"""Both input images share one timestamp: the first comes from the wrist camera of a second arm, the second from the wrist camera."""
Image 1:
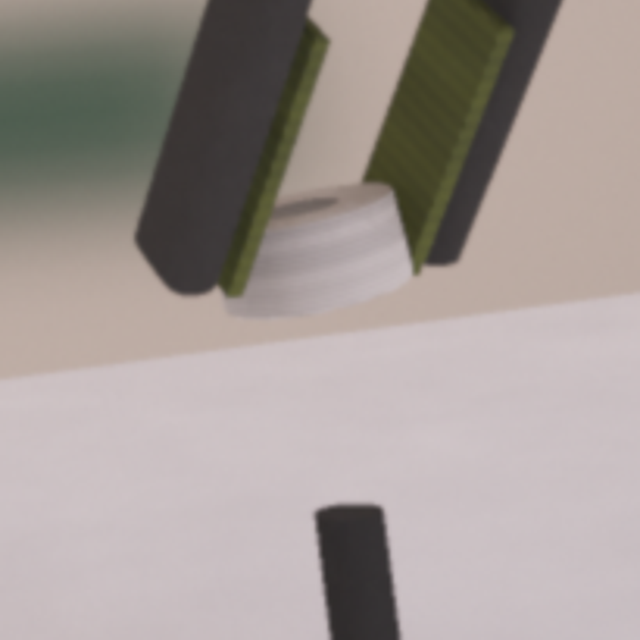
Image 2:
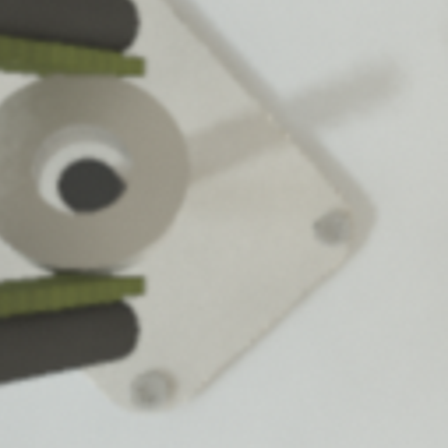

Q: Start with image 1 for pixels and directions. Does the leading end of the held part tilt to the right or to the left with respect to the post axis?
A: Right
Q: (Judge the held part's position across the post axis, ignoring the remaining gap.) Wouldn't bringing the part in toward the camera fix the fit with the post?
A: Yes
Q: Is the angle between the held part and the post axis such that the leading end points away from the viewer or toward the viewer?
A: Away
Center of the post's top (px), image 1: (348, 511)
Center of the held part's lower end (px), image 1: (318, 291)
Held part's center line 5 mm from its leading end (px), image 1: (307, 248)
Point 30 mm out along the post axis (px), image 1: (313, 237)
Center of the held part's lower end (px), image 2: (88, 184)
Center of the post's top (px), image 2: (88, 186)
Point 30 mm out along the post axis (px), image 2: (73, 178)
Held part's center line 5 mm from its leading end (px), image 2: (85, 176)
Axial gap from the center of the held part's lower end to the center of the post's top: 24 mm
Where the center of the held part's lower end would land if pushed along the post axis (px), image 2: (98, 190)
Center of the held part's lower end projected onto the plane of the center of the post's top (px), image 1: (345, 508)
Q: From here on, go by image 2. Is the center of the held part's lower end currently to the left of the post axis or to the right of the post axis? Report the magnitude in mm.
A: 1 mm right
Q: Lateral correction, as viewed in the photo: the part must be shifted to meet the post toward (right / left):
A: Left
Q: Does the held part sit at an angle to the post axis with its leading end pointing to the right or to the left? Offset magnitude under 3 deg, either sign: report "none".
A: none
